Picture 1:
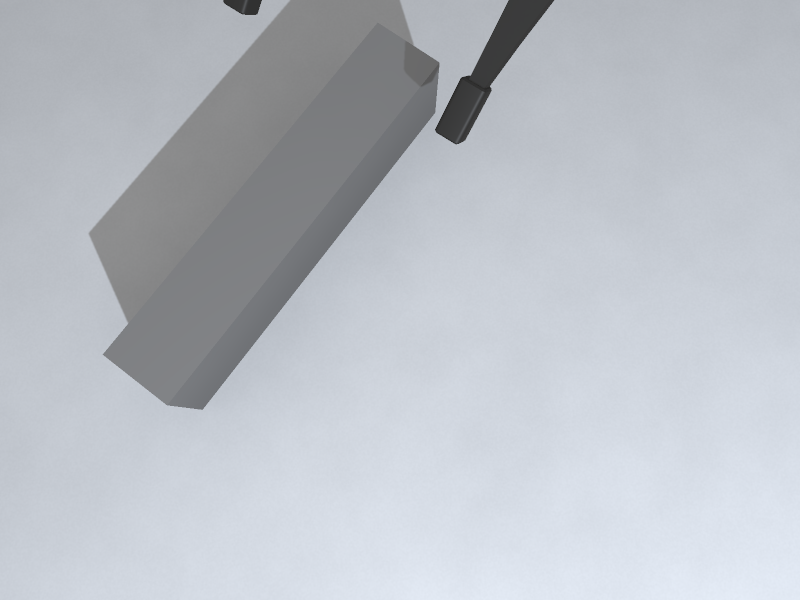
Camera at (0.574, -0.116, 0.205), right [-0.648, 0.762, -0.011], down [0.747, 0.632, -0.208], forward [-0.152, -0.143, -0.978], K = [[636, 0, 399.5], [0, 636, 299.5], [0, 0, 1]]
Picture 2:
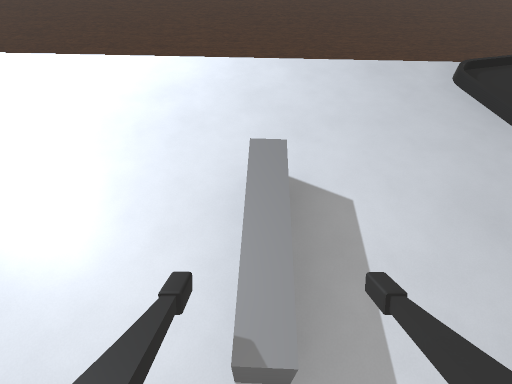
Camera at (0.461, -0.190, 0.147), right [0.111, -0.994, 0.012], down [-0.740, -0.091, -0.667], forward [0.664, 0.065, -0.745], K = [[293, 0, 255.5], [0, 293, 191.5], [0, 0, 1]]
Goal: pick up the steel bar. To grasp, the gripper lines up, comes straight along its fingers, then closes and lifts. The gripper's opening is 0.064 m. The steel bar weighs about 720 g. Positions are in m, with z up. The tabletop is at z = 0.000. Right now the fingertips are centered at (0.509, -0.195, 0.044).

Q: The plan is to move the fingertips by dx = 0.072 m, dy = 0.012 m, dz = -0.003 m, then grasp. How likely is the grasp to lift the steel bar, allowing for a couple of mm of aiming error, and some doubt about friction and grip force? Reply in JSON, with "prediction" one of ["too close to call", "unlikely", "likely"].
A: {"prediction": "unlikely"}

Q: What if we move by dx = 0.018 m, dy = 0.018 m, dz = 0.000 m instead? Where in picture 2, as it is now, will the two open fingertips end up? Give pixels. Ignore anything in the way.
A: (161, 236) and (315, 236)

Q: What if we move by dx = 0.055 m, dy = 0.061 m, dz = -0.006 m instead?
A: (108, 175) and (230, 175)

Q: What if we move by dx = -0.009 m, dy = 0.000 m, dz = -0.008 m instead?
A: (189, 313) and (362, 313)

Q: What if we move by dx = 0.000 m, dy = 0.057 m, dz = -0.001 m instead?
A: (48, 266) and (214, 267)

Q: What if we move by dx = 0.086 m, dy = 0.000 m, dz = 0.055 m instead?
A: (224, 34) and (374, 36)

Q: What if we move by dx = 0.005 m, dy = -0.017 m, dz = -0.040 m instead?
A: (242, 312) and (375, 312)

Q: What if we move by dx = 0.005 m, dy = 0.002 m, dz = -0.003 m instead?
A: (192, 271) and (355, 271)
